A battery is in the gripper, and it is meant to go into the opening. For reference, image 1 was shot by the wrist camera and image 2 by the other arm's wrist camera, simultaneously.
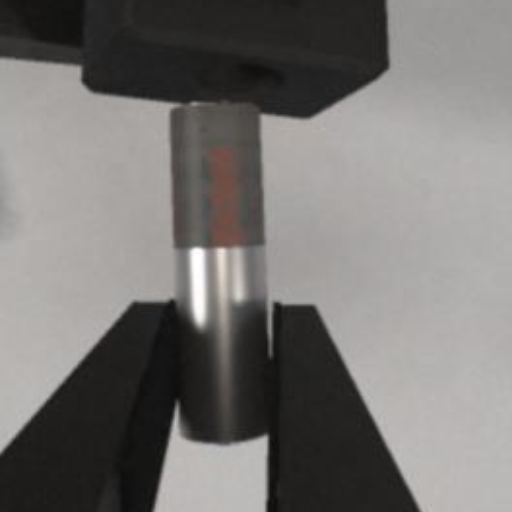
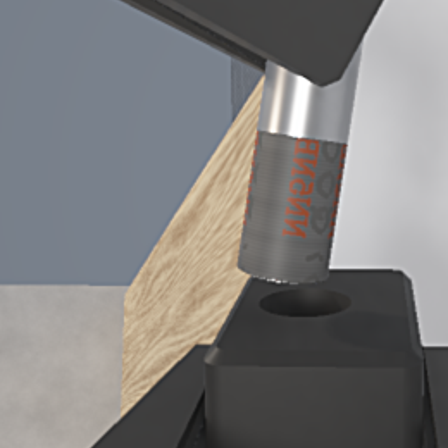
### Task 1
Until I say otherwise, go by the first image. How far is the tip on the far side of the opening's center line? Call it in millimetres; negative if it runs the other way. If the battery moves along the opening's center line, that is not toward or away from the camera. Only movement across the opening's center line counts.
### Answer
-5.0
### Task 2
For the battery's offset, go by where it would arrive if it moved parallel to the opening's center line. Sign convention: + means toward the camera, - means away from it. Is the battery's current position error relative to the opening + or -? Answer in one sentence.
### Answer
The error is +.
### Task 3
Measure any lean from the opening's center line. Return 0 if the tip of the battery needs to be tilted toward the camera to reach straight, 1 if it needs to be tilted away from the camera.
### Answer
1
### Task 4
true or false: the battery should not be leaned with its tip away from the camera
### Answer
false
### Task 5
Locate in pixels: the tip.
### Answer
[214, 107]
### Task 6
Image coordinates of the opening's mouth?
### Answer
[240, 80]
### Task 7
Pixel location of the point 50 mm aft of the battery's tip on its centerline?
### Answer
[226, 433]
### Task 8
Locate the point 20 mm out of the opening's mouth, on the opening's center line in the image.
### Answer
[240, 199]
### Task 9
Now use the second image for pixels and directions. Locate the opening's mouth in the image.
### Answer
[305, 302]
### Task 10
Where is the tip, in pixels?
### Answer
[282, 274]
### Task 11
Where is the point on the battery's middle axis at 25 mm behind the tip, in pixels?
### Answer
[305, 115]
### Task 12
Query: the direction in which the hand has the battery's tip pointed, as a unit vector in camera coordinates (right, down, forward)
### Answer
[-0.15, 0.99, 0.05]
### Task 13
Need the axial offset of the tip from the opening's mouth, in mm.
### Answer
6.4 mm
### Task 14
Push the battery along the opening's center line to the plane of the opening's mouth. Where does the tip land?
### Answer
[282, 313]
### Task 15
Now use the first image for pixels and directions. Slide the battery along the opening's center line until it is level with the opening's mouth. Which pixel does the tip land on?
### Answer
[215, 69]
